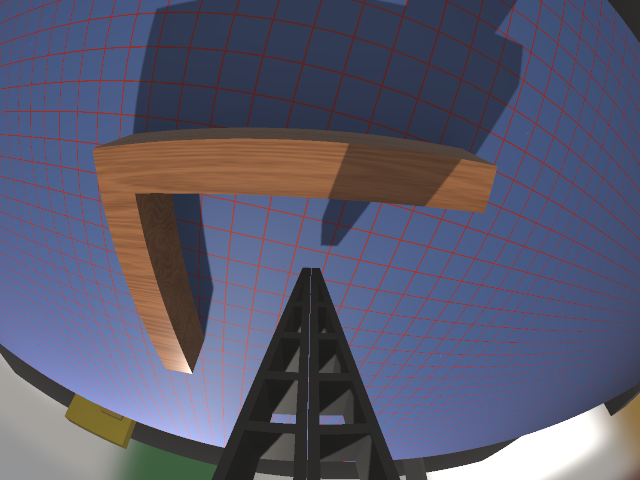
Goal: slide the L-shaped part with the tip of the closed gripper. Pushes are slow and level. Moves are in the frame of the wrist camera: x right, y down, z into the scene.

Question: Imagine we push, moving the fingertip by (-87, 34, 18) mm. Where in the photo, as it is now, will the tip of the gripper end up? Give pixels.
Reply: (161, 329)

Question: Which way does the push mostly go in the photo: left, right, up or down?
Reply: left

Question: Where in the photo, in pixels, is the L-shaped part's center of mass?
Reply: (218, 223)

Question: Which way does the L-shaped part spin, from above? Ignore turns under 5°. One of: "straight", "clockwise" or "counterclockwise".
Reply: clockwise
